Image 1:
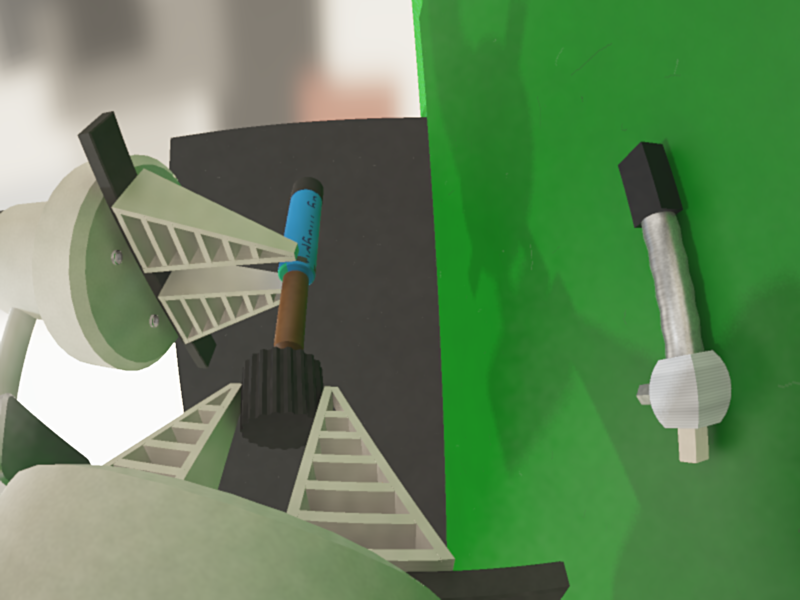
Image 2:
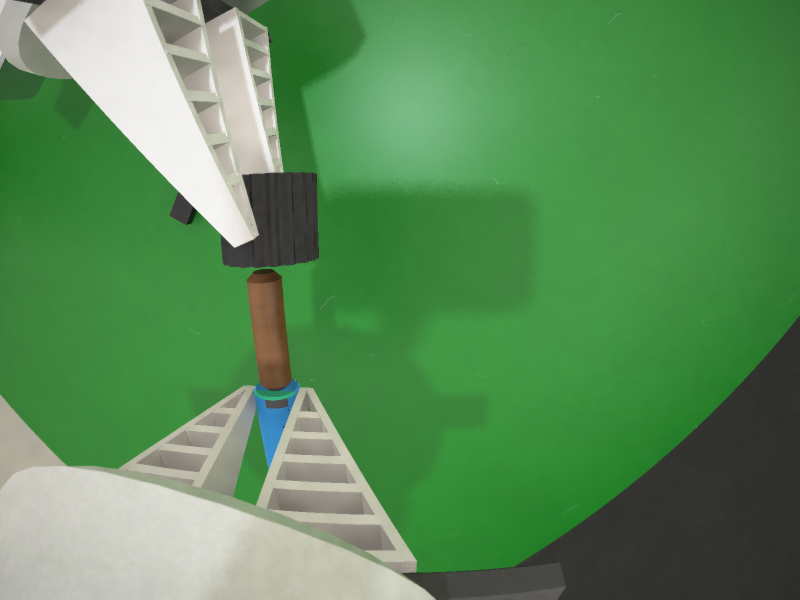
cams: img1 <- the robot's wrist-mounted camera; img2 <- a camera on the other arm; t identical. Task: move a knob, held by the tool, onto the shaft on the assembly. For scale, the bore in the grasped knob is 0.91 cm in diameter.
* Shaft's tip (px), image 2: (263, 271)
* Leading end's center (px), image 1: (282, 370)
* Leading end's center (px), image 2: (270, 259)
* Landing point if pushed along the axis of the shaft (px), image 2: (271, 273)
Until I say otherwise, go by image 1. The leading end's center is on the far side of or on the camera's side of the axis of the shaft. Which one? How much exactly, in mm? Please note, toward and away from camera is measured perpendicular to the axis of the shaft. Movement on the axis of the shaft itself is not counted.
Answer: Far side, 3.1 mm
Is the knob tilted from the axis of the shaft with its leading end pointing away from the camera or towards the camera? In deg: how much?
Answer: Away, 1.6 deg
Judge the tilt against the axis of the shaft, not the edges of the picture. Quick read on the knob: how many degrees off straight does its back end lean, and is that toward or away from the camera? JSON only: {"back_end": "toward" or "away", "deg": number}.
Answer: {"back_end": "toward", "deg": 1.6}
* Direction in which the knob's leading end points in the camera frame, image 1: [-0.16, -0.73, 0.66]
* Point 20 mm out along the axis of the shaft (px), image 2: (257, 189)
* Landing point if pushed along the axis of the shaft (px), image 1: (283, 360)
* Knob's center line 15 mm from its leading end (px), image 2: (267, 196)
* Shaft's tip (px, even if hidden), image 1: (288, 355)
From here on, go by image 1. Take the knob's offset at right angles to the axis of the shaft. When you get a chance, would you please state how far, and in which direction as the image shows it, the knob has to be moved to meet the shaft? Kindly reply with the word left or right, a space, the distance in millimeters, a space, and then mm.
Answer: right 1.2 mm
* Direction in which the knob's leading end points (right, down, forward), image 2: [0.01, 0.97, 0.23]
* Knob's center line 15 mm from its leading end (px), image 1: (283, 416)
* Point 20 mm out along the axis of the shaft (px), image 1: (283, 417)
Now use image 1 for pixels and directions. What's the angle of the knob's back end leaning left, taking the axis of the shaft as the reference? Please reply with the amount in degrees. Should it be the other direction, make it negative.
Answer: -4.7
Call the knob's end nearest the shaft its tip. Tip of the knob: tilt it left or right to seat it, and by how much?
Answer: Right by 4.7°
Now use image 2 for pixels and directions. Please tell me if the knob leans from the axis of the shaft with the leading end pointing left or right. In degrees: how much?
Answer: Left, 1.2 deg
